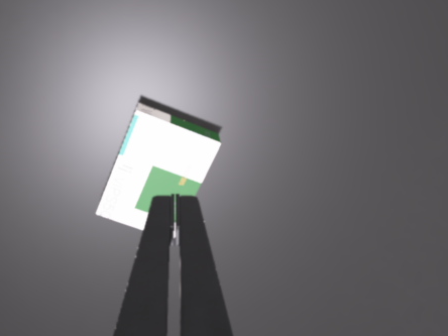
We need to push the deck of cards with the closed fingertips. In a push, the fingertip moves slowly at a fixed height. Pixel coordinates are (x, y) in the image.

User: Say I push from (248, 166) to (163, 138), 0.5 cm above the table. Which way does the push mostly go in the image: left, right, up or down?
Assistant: left

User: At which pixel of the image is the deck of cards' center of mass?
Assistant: (156, 174)

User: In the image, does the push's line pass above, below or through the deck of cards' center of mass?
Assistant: Above it

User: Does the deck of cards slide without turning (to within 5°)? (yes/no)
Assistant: no
